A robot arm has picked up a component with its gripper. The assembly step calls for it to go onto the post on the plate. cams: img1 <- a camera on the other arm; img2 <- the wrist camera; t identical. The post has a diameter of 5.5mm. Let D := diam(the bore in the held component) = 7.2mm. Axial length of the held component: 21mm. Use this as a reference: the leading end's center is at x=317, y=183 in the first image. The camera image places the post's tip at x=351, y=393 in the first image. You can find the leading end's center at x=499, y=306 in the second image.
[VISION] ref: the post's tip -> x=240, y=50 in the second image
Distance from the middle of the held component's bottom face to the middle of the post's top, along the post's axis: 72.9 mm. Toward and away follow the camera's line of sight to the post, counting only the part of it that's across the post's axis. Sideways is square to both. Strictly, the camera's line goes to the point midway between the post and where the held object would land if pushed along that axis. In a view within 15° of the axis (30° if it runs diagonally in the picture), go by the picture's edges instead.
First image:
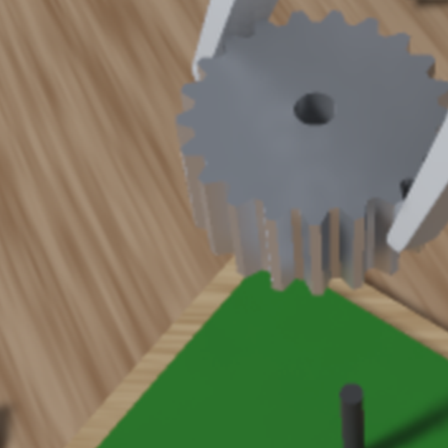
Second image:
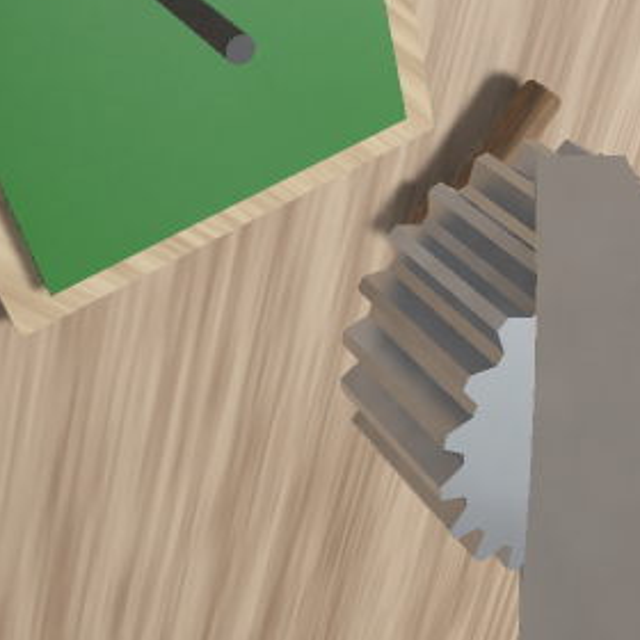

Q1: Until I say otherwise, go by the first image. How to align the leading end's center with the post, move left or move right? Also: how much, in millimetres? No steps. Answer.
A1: right, 5 mm
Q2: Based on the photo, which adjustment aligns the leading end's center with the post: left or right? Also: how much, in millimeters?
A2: right, 5 mm
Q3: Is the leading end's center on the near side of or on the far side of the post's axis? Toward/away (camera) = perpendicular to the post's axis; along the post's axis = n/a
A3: far side
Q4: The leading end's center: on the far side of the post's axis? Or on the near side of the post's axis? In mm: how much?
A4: far side, 5 mm
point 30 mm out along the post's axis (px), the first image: x=349, y=328
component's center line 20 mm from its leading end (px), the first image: x=315, y=112
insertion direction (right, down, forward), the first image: [-0.04, 0.51, 0.86]
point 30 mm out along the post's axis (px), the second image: x=328, y=121
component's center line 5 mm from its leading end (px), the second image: x=523, y=327
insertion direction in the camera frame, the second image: [-0.56, -0.41, 0.72]
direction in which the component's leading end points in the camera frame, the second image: [-0.56, -0.39, 0.73]
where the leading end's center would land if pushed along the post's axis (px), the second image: x=243, y=87
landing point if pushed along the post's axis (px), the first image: x=330, y=374
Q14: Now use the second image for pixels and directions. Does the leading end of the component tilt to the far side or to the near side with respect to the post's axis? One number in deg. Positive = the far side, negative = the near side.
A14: 1
